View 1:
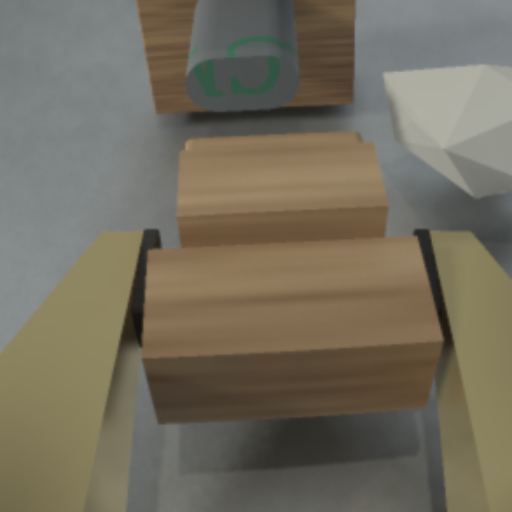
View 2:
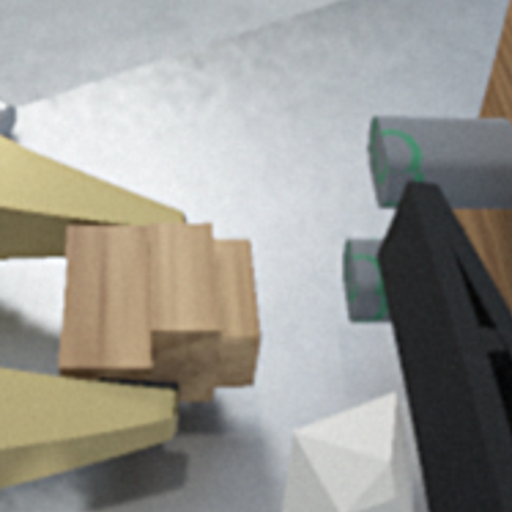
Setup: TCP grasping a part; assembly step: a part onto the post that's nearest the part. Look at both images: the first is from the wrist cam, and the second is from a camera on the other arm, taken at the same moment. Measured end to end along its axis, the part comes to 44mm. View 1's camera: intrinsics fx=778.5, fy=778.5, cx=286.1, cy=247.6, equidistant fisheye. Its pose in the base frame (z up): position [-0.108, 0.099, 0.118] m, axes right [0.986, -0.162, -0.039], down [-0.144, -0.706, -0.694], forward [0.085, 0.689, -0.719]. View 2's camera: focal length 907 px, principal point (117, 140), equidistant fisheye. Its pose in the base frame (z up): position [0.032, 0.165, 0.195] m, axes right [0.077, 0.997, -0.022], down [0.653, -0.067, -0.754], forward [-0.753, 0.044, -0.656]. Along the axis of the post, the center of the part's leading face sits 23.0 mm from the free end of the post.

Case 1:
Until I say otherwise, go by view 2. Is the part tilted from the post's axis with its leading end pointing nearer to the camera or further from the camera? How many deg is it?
further, 1.3°
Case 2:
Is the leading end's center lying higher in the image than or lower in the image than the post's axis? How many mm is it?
lower, 7.6 mm
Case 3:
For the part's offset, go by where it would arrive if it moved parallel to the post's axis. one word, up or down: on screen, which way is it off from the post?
down
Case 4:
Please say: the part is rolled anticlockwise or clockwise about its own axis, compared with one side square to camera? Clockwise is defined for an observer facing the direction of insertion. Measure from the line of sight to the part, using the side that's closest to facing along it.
anticlockwise
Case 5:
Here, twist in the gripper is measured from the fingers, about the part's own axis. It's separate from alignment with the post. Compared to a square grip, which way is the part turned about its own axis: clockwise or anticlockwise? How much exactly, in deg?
0.0°
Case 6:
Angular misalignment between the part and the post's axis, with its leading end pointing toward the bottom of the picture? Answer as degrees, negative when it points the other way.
-2.2
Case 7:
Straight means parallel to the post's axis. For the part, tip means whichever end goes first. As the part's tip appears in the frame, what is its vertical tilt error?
Tip tilted up
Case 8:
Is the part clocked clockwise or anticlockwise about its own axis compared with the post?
clockwise
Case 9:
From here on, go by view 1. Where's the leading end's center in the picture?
(274, 179)
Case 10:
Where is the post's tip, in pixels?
(242, 84)
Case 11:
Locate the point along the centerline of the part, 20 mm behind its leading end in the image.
(282, 262)
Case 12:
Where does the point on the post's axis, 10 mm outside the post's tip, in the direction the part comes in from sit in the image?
(241, 114)
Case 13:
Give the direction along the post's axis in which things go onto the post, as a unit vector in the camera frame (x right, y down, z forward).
[-0.03, -0.72, 0.69]
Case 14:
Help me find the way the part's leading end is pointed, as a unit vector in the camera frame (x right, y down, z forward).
[-0.07, -0.72, 0.69]
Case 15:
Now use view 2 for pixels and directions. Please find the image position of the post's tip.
(349, 280)
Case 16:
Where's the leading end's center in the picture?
(252, 312)
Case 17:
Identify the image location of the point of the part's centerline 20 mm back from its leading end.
(167, 313)
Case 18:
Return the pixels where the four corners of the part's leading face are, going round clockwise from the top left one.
(250, 234), (262, 340), (253, 389), (244, 287)
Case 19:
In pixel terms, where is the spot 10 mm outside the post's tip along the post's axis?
(307, 280)
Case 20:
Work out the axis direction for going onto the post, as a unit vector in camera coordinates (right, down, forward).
[1.00, 0.02, -0.06]
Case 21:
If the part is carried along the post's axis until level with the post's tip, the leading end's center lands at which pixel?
(348, 312)
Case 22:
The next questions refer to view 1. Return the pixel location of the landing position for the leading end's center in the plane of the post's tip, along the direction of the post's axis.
(272, 103)
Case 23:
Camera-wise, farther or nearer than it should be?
Farther
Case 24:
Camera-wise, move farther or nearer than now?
Nearer
